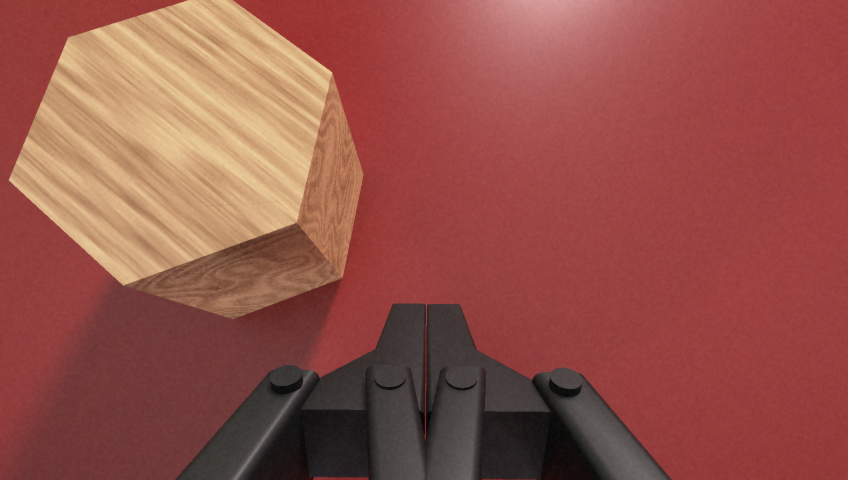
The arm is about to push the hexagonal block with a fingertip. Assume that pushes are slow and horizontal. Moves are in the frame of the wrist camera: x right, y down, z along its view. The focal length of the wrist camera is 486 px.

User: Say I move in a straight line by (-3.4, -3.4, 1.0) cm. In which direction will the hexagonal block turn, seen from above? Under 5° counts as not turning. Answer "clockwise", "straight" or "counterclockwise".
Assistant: counterclockwise

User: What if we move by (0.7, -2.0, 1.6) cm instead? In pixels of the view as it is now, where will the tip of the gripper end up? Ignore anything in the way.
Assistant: (458, 231)

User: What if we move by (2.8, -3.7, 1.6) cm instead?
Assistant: (546, 160)
